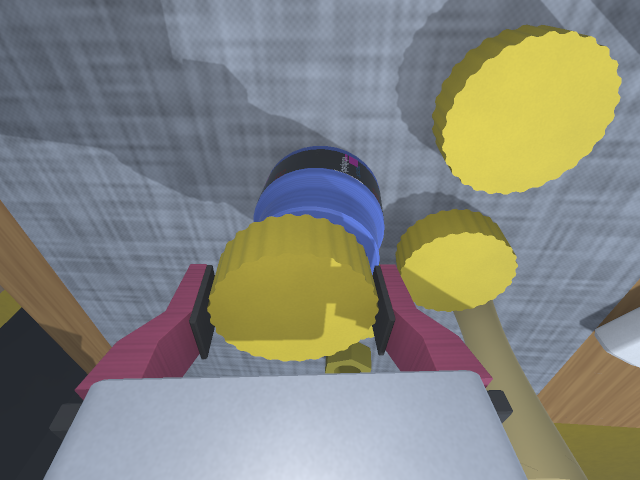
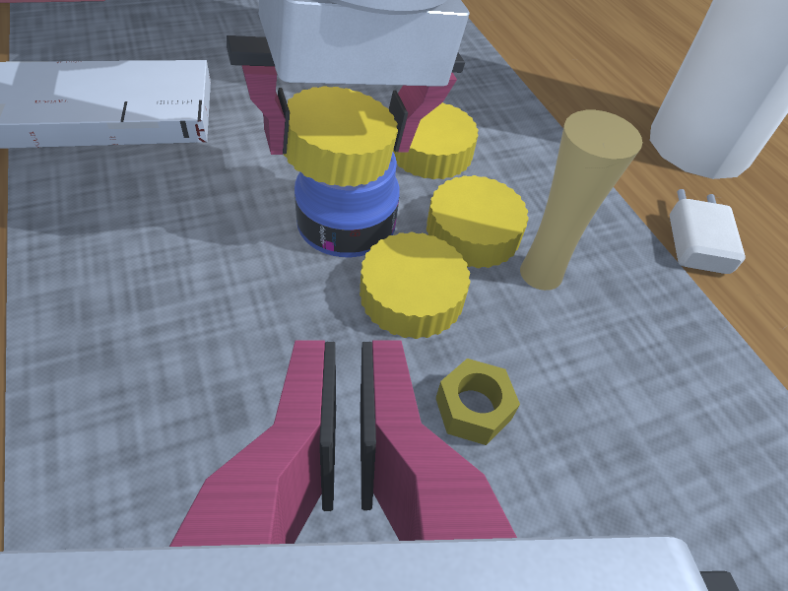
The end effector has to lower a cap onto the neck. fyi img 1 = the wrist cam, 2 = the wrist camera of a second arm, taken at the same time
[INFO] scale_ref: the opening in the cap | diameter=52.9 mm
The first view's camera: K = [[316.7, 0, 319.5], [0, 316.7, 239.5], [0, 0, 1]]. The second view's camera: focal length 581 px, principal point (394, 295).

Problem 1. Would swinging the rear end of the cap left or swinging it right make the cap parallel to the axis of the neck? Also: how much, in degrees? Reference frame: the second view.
left, 7 degrees
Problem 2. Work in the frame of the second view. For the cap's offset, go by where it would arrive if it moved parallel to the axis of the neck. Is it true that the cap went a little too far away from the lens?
No
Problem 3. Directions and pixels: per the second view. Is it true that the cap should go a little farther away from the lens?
Yes
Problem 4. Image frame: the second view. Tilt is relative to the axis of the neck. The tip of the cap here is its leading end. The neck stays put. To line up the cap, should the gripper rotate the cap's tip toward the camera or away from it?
Rotate the tip 2° away from the camera.
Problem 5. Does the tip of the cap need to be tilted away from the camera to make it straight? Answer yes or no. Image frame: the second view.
yes
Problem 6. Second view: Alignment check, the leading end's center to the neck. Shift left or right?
right
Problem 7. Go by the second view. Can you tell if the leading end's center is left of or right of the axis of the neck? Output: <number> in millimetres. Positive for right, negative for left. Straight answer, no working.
-6.1
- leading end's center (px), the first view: (295, 275)
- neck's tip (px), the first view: (313, 262)
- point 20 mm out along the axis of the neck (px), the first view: (308, 301)
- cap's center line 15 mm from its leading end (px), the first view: (294, 305)
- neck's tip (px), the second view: (348, 158)
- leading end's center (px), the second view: (336, 150)
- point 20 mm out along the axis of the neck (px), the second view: (348, 127)
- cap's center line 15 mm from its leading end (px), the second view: (340, 126)
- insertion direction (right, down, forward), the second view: [-0.08, 0.61, 0.79]
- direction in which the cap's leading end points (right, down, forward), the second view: [-0.21, 0.63, 0.75]
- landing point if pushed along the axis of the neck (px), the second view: (336, 161)
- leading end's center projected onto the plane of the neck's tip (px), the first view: (297, 262)
